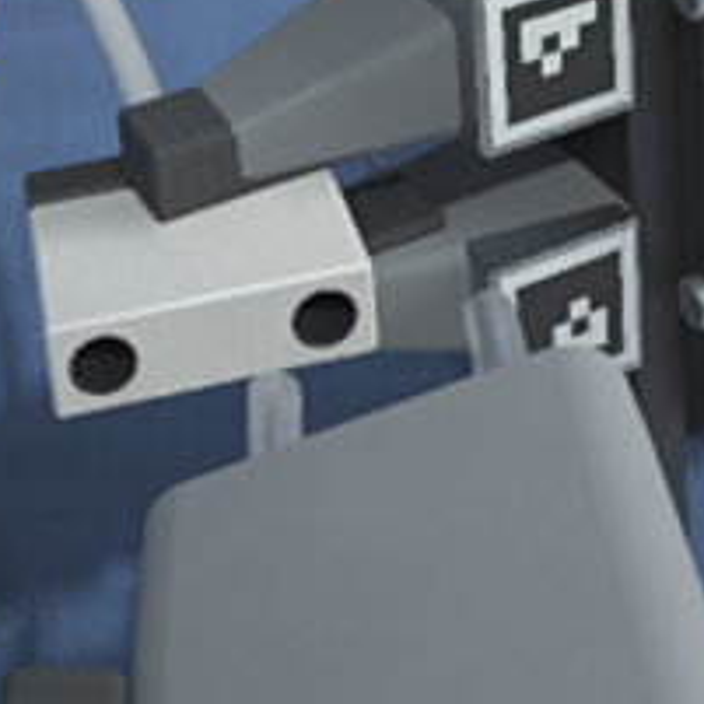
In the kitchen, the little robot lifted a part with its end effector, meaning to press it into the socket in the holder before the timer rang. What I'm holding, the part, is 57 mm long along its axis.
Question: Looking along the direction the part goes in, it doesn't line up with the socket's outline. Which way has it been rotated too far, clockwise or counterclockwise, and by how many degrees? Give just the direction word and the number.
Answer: counterclockwise 16.5
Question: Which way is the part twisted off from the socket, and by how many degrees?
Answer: Counterclockwise, 16.5°
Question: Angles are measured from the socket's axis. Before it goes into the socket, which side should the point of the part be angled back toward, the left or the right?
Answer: It should be angled back toward the left.
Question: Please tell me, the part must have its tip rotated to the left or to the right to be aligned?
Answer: To the left.
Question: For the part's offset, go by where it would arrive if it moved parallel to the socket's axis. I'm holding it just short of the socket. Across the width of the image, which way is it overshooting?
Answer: To the right.
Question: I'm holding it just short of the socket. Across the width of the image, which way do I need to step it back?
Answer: To the left.
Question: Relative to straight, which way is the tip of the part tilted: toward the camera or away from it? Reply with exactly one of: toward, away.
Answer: away
